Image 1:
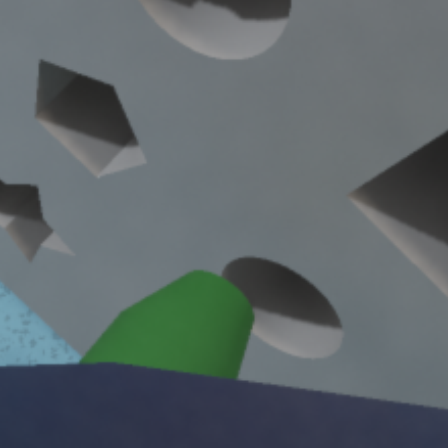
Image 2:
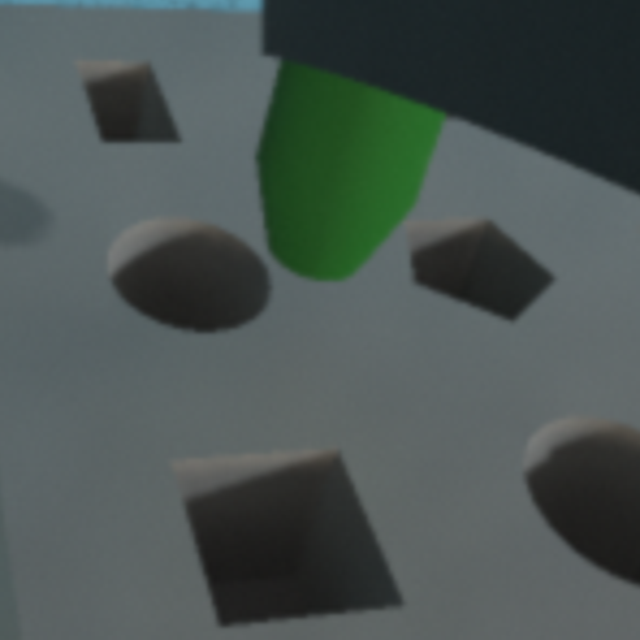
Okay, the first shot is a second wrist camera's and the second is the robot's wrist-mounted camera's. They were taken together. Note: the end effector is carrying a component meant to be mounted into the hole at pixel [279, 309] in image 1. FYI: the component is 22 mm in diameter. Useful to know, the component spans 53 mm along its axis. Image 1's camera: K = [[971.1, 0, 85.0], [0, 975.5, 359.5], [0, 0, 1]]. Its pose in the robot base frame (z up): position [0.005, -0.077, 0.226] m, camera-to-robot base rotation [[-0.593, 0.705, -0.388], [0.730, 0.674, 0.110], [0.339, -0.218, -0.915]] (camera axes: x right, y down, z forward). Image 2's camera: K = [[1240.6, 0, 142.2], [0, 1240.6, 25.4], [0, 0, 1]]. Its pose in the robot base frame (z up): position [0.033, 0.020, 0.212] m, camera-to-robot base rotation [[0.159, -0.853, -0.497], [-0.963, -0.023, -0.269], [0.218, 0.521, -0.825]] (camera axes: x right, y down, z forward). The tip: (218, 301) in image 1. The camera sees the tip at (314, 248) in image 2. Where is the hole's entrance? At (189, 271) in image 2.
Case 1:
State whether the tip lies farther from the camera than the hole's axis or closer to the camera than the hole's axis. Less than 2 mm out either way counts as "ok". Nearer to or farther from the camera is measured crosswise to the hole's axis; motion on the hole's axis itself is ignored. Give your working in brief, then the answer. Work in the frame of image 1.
Image 1: tip at (218, 301), hole at (279, 309)
Image 2: tip at (314, 248), hole at (189, 271)
Let g be the gap along the axis, d the offset away from image 1's camera, and s the offset to the right in image 1
s ≈ -9.1 mm
In image 1 it looks 4.7 mm out along the axis: 0.85 g + 0.53 d + 0.02 s = 4.7
In image 2 it looks 16.0 mm across the axis (right is positive): -0.6 d - 0.8 s = 16.0
Solving: g = 14.8 mm, d = -14.5 mm
So: closer
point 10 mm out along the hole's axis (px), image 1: (250, 348)
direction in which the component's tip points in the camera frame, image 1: [0.59, -0.71, 0.39]
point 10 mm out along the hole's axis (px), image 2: (201, 220)
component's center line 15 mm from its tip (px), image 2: (340, 161)
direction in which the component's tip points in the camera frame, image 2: [-0.16, 0.85, 0.50]
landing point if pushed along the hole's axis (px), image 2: (290, 327)
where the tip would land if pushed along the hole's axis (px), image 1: (266, 240)
